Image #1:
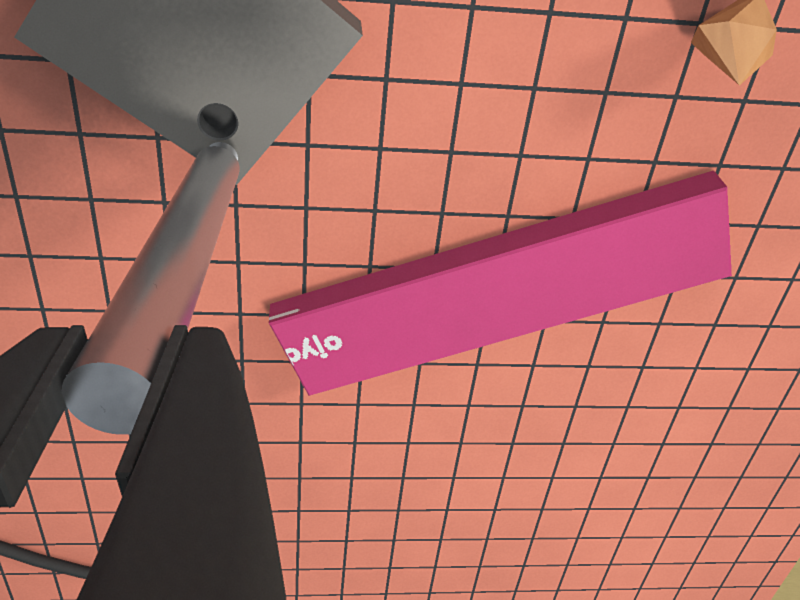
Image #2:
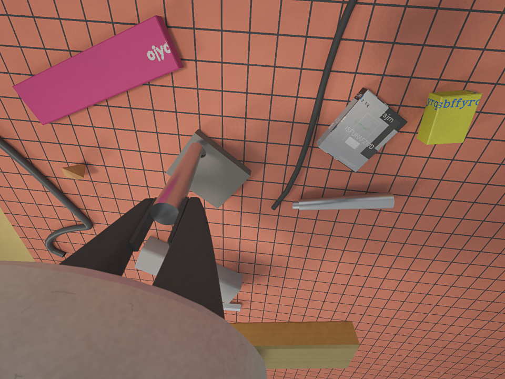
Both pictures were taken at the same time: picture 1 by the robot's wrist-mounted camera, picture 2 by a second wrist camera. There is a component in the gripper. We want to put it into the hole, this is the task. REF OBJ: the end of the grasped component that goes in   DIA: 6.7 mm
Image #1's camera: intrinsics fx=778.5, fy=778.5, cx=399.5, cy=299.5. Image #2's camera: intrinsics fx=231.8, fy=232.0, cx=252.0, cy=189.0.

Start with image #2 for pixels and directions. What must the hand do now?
Swing the component's tail end 5.3° left, pivoting on its leading end. Shift the component 6.4 mm down in the image. Then guide it straight in.
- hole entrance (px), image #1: (217, 122)
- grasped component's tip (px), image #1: (222, 156)
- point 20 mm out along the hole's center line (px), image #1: (206, 168)
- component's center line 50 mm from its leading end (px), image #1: (160, 293)
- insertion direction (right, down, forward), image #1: [-0.08, -0.61, 0.79]
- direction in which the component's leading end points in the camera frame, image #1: [0.01, -0.58, 0.81]
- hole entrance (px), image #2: (200, 152)
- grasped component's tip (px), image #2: (197, 145)
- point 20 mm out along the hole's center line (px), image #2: (192, 164)
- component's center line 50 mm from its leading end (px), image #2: (179, 184)
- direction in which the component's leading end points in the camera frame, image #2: [0.00, -0.56, 0.83]
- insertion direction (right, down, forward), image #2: [0.09, -0.53, 0.84]
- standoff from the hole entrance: 2.7 mm
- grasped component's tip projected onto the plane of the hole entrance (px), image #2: (198, 144)
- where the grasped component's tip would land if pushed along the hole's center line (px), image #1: (223, 150)
